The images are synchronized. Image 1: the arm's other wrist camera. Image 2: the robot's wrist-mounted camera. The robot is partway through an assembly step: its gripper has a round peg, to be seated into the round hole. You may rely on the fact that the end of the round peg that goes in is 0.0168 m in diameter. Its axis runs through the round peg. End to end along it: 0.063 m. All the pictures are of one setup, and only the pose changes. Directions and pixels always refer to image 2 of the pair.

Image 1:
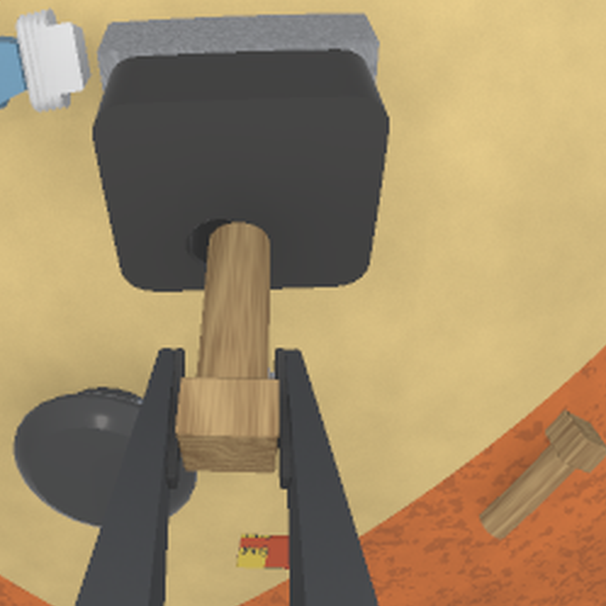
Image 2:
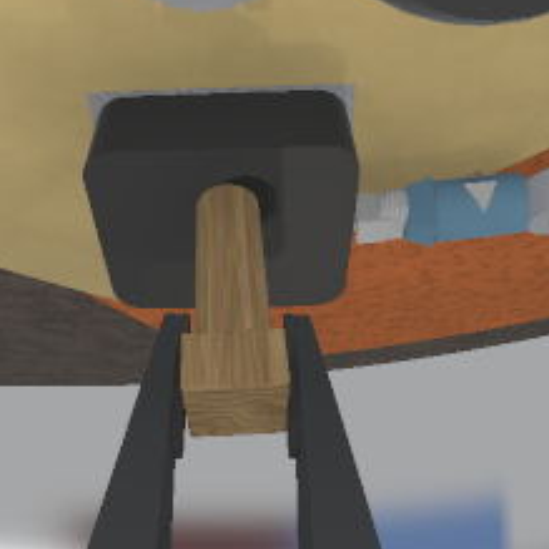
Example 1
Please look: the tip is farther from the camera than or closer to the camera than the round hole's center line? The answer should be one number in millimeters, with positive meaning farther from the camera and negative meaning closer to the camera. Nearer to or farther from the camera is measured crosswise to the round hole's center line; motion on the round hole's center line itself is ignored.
1
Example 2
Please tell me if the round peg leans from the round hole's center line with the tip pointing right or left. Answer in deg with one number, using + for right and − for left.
-2
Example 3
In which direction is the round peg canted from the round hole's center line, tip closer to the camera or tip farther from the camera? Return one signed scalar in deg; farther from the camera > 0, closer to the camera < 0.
3
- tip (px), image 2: (227, 208)
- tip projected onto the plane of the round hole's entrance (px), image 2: (227, 206)
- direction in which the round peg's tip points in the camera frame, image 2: [-0.01, -0.56, 0.83]

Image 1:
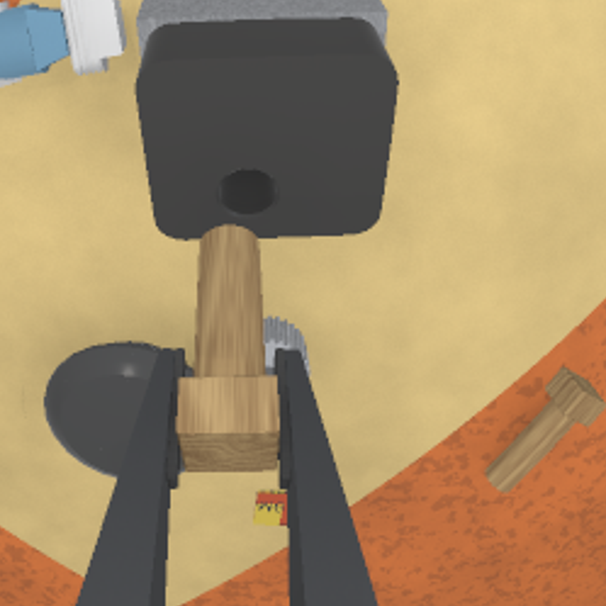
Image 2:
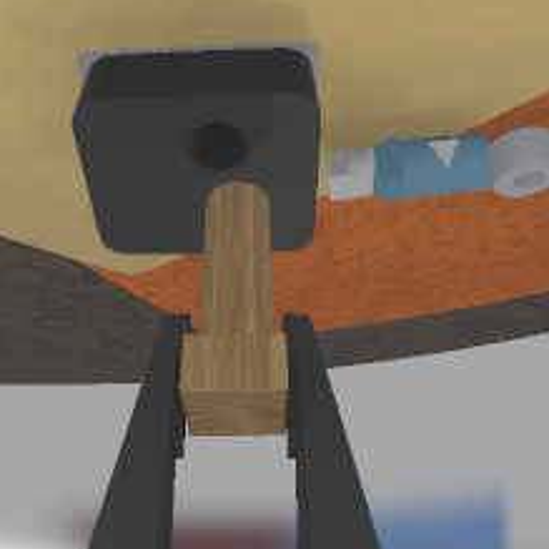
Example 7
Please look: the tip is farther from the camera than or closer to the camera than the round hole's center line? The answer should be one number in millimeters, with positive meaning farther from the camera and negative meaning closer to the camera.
0
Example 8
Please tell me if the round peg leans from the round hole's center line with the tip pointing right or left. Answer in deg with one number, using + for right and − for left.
0
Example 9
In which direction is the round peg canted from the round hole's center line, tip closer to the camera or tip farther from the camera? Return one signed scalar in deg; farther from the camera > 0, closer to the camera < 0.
1
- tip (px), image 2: (237, 205)
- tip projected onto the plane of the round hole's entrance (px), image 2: (237, 149)
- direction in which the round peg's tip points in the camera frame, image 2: [0.03, -0.59, 0.81]

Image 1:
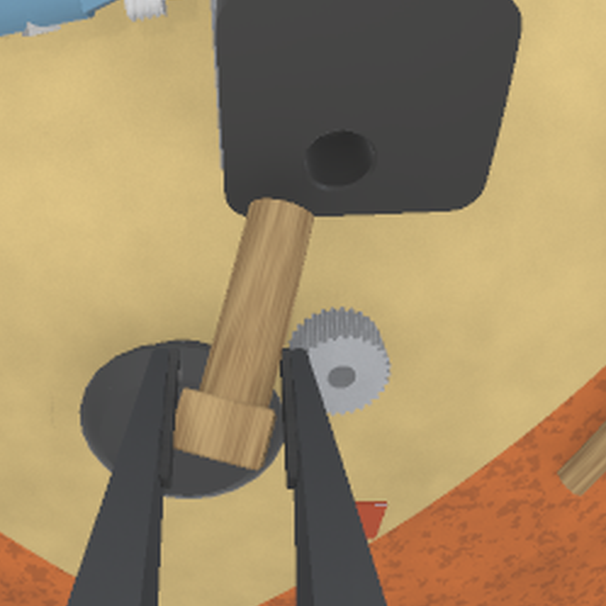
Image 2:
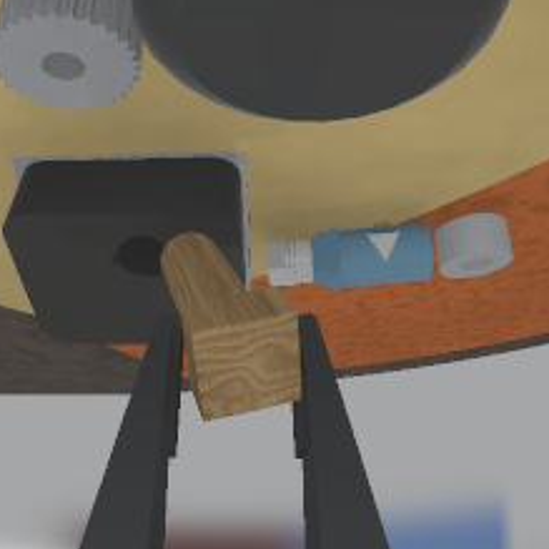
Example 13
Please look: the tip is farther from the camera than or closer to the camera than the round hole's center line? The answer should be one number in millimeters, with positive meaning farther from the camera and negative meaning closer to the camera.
-12
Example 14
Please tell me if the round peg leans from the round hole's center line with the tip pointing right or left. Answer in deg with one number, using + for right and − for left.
-11
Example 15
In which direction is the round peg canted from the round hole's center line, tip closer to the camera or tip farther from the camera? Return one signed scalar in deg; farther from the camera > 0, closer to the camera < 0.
29
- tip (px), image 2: (190, 260)
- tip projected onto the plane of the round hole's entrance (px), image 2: (191, 237)
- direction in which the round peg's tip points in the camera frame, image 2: [-0.22, -0.14, 0.97]

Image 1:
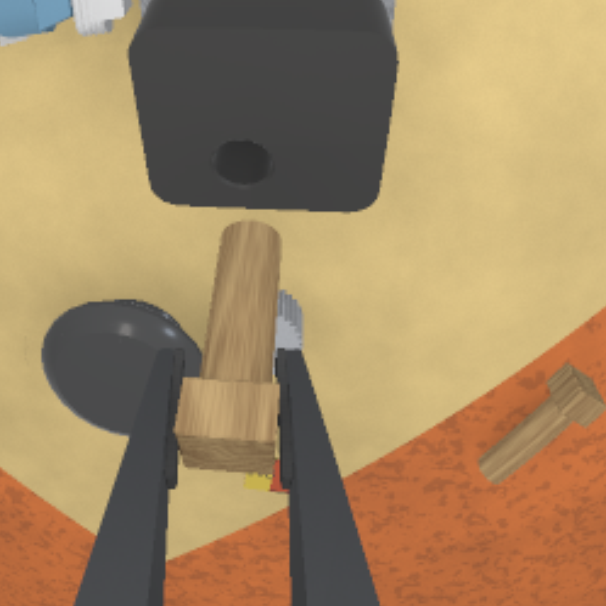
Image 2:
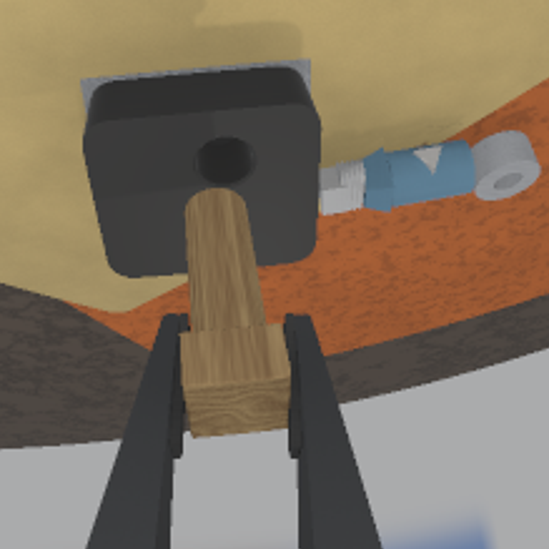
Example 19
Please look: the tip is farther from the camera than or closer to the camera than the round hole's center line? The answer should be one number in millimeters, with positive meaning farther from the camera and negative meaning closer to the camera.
-4
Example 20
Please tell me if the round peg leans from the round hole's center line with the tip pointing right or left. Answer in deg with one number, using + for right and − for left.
0
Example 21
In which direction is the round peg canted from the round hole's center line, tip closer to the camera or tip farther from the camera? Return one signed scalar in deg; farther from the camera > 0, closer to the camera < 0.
0
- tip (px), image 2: (215, 212)
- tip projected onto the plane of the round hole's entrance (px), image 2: (209, 154)
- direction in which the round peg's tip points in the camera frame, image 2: [-0.07, -0.53, 0.84]
